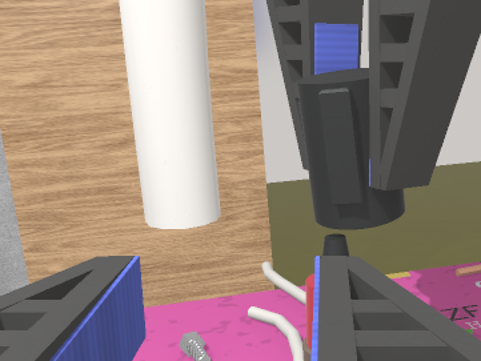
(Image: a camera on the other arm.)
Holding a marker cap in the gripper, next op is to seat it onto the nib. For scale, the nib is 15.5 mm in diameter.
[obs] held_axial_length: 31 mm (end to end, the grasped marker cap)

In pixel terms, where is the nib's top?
(335, 236)
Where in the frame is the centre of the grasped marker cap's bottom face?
(359, 214)
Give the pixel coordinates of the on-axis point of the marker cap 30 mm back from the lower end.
(345, 81)
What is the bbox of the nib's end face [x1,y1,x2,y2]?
[324, 233, 345, 240]
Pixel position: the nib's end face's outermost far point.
(335, 233)
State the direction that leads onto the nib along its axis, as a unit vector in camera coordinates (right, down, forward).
[0.05, 0.96, 0.29]
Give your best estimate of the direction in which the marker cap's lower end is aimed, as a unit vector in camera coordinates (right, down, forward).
[0.12, 0.93, 0.34]
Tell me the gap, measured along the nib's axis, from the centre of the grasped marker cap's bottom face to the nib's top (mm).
3.1 mm
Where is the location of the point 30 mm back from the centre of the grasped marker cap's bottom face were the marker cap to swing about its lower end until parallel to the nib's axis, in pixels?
(354, 79)
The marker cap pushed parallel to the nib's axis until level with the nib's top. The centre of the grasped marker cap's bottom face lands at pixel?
(360, 227)
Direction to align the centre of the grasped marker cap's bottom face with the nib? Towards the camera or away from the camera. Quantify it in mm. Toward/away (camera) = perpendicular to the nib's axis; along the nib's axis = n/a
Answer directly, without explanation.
towards, 6.4 mm
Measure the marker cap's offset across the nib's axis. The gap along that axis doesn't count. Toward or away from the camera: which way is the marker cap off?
Away from the camera
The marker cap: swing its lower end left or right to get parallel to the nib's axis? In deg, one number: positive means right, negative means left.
-4
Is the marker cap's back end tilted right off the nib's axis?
no
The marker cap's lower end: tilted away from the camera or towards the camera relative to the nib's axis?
away
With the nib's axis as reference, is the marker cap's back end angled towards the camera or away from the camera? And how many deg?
towards, 3°
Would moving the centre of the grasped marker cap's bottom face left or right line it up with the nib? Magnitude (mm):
left, 5.8 mm
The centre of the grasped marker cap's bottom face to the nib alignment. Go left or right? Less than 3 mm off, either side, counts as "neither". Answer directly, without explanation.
left
